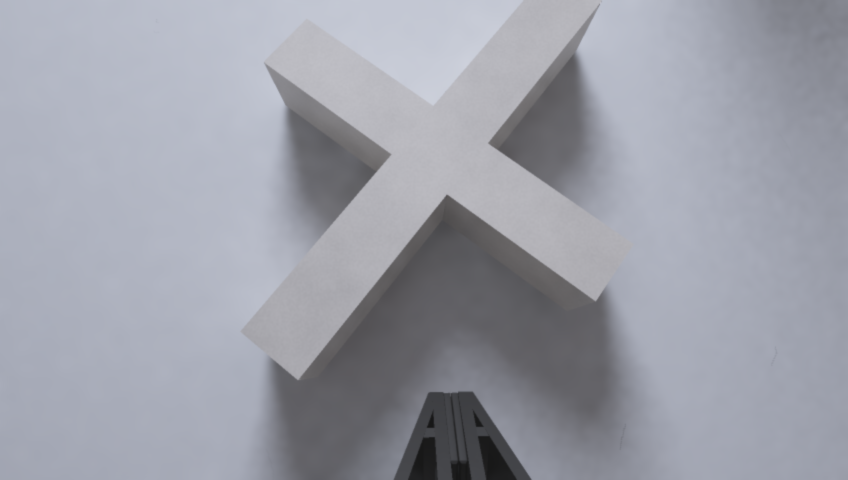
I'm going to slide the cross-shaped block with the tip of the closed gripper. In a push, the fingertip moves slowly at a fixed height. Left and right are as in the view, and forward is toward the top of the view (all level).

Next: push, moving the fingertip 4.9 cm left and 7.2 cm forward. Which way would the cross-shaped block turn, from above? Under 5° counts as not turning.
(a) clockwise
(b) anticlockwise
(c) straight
a
